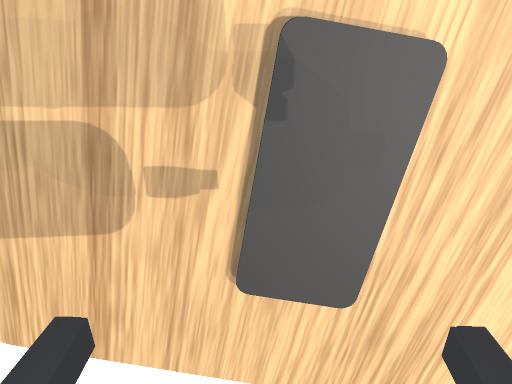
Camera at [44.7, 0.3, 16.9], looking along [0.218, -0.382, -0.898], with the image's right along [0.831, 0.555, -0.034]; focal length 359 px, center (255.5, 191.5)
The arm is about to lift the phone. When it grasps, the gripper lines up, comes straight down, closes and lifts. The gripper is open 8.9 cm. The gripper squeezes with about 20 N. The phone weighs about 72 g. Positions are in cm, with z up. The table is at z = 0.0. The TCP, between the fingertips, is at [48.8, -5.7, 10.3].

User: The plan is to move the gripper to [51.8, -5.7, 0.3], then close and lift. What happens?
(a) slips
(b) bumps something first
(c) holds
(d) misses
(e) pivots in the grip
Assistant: c

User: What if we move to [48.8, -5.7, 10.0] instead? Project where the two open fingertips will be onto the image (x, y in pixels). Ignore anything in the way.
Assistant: [98, 321] and [439, 329]

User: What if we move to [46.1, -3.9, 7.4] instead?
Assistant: [73, 180] and [379, 184]
